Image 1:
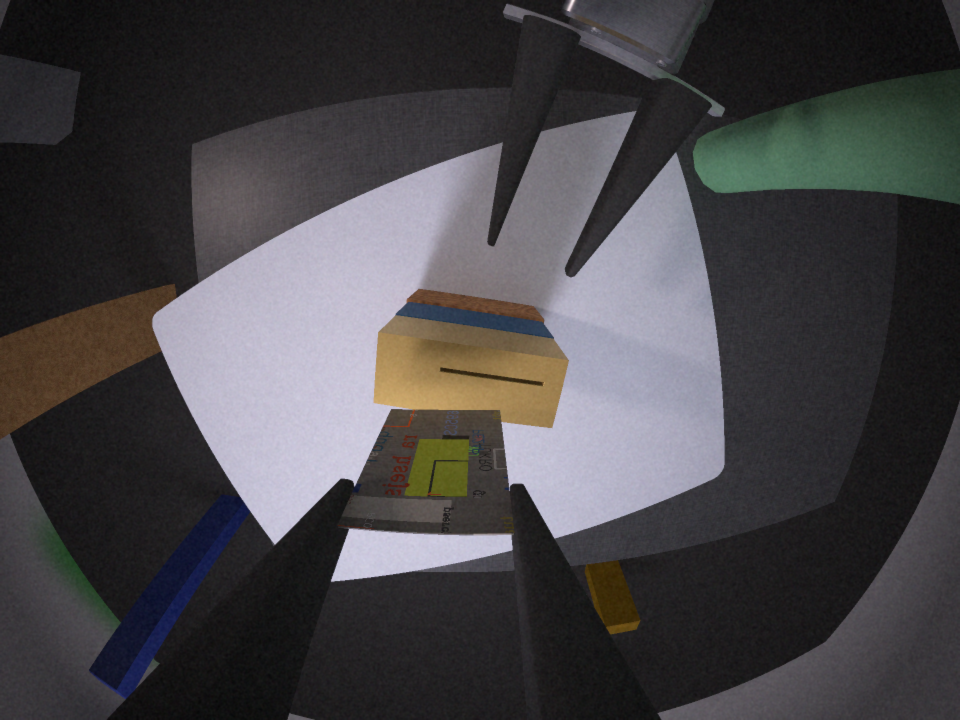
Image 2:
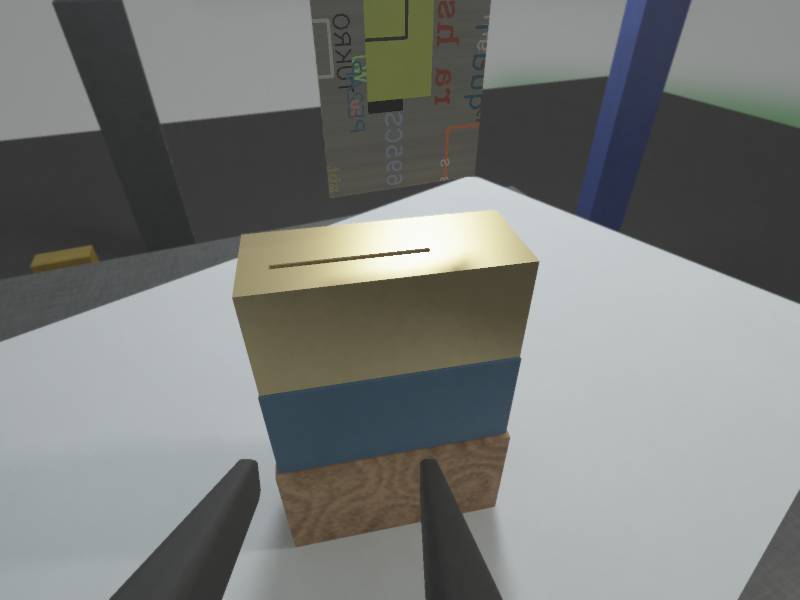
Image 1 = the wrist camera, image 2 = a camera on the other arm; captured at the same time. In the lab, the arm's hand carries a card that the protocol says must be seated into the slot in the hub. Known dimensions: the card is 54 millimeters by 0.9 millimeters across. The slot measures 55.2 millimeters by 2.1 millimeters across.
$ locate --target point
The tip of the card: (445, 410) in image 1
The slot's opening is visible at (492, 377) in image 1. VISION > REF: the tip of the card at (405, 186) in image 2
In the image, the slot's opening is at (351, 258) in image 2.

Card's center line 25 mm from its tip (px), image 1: (440, 435)
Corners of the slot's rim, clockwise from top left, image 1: (441, 367), (543, 382), (542, 386), (440, 371)
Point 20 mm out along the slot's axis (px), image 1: (494, 391)
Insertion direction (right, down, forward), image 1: [0.00, -0.30, 0.95]
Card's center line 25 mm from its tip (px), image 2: (405, 111)
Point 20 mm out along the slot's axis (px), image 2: (347, 204)
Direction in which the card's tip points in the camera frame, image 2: [0.01, 0.80, 0.60]
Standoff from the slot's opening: 18 mm
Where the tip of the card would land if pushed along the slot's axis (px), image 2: (405, 232)
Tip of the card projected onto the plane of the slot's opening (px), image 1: (447, 395)
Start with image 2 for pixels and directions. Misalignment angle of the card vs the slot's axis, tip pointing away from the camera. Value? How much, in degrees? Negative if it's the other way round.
0.0
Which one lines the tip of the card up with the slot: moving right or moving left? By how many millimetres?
20 mm left
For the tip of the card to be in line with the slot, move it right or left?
Left
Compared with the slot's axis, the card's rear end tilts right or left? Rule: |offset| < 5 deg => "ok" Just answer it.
ok
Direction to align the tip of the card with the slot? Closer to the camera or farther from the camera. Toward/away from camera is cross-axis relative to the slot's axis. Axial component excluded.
Closer
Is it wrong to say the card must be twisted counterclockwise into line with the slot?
Yes
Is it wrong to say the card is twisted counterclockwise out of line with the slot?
No
